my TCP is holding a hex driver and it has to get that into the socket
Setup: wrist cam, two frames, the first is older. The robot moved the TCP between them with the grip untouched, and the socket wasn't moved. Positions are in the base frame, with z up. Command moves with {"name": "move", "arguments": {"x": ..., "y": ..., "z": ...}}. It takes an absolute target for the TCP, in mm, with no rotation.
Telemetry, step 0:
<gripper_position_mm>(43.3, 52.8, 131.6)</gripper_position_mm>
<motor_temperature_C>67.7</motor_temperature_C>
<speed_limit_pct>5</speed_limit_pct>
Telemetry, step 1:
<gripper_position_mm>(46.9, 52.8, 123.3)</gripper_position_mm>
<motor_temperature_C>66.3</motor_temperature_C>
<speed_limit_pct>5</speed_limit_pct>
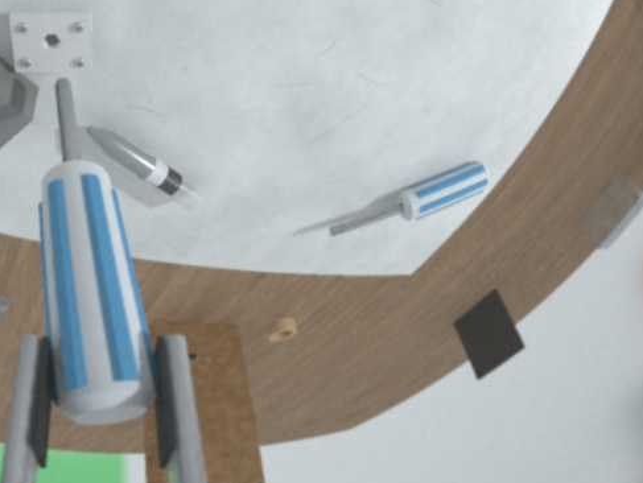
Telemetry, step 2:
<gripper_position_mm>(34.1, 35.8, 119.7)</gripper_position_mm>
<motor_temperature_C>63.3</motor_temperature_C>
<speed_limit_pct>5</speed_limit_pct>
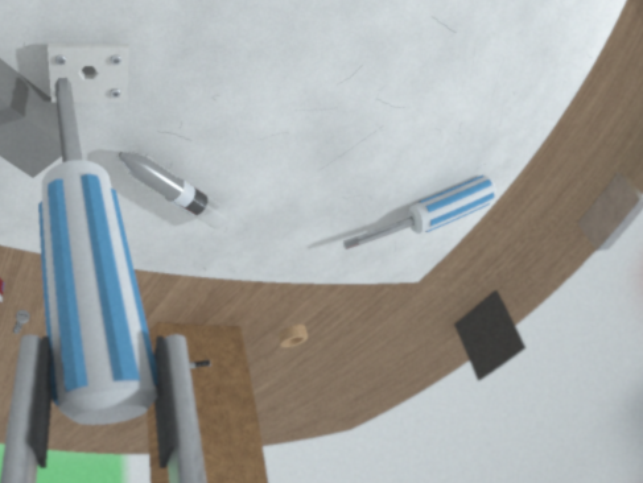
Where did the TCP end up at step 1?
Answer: (46.9, 52.8, 123.3)
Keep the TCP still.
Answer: {"name": "move", "arguments": {"x": 34.1, "y": 35.8, "z": 119.7}}
